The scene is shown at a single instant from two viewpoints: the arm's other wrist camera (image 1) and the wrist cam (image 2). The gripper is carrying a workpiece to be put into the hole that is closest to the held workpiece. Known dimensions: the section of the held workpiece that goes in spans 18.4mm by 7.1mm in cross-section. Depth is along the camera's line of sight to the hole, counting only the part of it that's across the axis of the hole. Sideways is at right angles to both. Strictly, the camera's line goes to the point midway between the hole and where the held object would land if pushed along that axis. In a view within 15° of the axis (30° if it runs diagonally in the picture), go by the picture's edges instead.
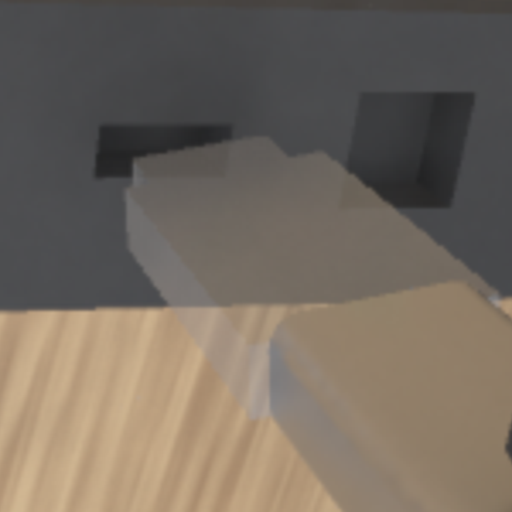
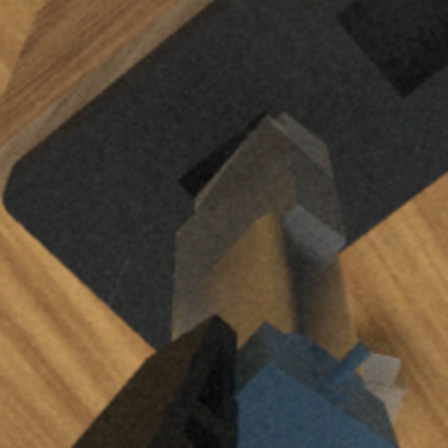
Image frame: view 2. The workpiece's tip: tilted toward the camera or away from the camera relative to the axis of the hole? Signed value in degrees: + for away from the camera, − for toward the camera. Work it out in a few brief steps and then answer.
If it were straight, the workpiece would be seen about 23° from end-on
It's seen about 23° from end-on
Its tail end leans 23 - 23 = 0°
So: 0

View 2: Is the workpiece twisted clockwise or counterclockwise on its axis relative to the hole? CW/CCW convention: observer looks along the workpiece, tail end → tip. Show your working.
Across its tip, its midline runs from [232, 155] to [265, 180]
Matched to the hole, that would run from [235, 153] to [262, 183]
So it's rolled about 11° counterclockwise
So: Counterclockwise
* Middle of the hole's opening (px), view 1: [163, 151]
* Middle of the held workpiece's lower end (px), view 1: [198, 170]
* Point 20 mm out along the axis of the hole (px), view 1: [228, 221]
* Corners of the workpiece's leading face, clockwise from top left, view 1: [133, 158], [260, 135], [261, 182], [135, 205]
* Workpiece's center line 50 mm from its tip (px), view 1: [426, 410]
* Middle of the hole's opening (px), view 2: [236, 162]
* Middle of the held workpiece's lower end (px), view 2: [249, 168]
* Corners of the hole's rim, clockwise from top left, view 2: [176, 180], [266, 109], [297, 144], [208, 213]
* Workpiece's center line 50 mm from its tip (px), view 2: [260, 323]
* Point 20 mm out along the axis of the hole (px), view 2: [239, 213]
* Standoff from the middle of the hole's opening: 6.0 mm
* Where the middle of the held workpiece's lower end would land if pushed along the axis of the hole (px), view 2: [247, 154]
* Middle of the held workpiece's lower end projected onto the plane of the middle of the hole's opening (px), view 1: [179, 151]

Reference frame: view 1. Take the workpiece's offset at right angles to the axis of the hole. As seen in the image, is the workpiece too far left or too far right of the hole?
Too far right

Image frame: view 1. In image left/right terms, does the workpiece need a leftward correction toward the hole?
Yes

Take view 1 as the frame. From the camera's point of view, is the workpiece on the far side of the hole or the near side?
The far side

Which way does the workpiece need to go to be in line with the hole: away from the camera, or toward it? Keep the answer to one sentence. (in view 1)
It needs to go toward the camera.
